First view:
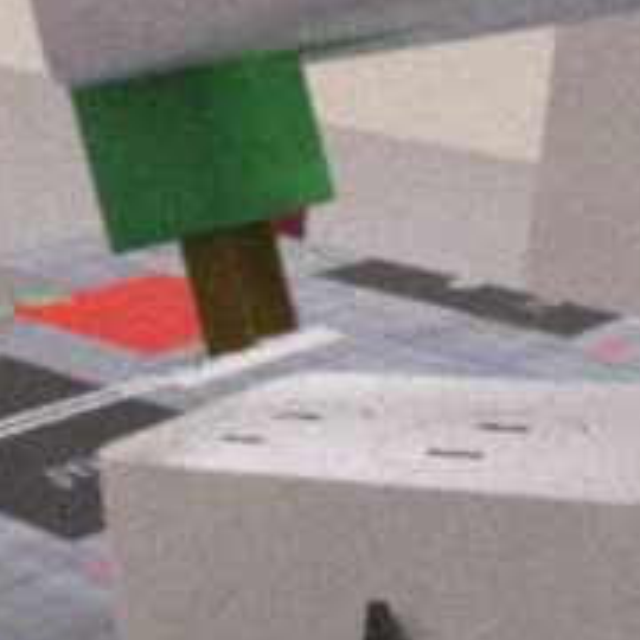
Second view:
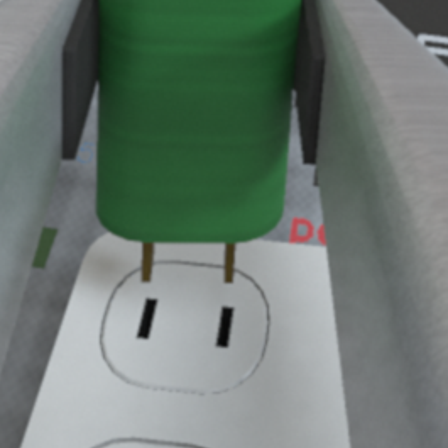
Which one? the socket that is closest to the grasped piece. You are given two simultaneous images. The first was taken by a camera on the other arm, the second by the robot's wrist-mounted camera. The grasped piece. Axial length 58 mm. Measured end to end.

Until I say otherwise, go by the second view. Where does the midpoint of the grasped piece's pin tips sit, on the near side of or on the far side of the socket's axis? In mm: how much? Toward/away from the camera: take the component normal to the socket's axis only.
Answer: 1 mm to the far side
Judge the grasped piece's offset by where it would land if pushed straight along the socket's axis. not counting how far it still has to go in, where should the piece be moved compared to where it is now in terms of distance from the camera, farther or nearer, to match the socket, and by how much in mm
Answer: nearer, 1 mm
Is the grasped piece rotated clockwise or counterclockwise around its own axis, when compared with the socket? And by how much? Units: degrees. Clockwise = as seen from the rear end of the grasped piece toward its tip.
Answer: 7 degrees counterclockwise
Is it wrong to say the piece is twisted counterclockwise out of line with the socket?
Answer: No
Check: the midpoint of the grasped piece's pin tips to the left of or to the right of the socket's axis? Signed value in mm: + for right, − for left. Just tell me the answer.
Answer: 0
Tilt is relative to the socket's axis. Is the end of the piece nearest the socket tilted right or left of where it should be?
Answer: left
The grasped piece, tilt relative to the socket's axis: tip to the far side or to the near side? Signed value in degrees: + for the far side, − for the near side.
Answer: -11
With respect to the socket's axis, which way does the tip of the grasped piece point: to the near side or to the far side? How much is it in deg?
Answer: 11 degrees to the near side
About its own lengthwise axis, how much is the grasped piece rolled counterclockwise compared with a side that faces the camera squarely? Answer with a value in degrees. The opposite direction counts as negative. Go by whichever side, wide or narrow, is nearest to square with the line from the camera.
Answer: -1
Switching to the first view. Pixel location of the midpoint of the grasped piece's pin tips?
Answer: (255, 344)
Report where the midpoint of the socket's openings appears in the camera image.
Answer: (272, 427)
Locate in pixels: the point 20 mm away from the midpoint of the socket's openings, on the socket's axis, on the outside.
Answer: (258, 271)
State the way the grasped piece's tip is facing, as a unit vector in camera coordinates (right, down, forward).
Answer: [0.25, 0.97, 0.04]
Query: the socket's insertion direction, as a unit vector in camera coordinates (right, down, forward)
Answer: [0.10, 0.98, 0.16]
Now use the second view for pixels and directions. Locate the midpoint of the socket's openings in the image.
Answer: (186, 322)
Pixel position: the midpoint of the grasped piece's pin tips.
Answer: (188, 269)
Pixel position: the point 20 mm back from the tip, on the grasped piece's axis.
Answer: (193, 159)
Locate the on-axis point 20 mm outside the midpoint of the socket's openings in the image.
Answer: (186, 237)
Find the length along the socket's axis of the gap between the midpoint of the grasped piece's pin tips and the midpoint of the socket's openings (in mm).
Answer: 11
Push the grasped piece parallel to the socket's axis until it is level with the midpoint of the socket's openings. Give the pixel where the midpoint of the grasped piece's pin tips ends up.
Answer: (187, 313)
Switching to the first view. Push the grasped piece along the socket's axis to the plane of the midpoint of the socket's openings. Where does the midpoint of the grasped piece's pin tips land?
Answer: (262, 427)
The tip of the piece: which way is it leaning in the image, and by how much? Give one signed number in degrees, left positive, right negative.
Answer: -9°
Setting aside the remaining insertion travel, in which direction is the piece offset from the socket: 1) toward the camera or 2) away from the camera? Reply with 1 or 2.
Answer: 2
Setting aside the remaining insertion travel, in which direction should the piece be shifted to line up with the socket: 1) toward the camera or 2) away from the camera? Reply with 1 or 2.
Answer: 1
